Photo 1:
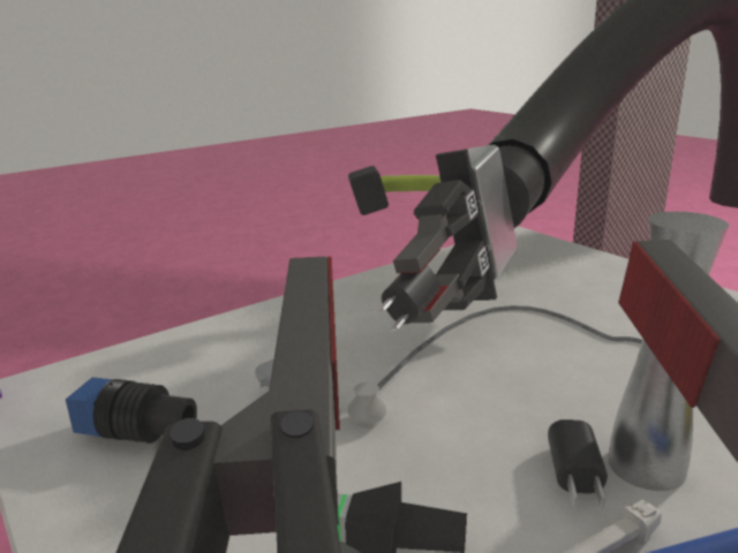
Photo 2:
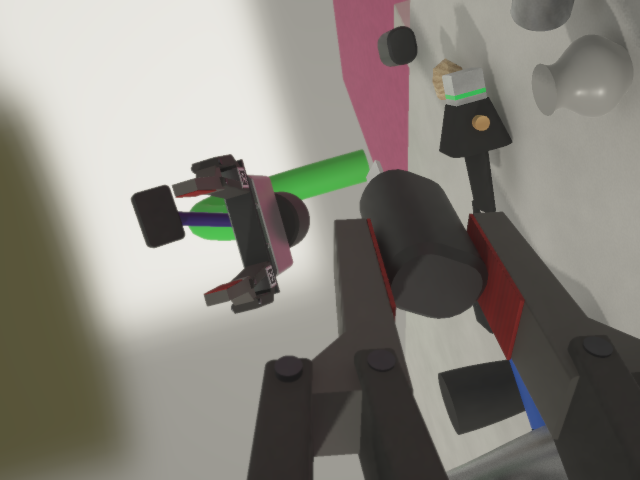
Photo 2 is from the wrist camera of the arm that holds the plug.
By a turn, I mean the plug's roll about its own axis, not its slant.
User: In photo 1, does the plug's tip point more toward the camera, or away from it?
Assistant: Toward

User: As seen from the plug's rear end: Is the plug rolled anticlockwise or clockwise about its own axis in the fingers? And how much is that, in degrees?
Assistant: 24° clockwise

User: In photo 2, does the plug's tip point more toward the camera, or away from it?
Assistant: Away

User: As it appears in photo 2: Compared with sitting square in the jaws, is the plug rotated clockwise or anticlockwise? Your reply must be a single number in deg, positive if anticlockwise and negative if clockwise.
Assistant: -24
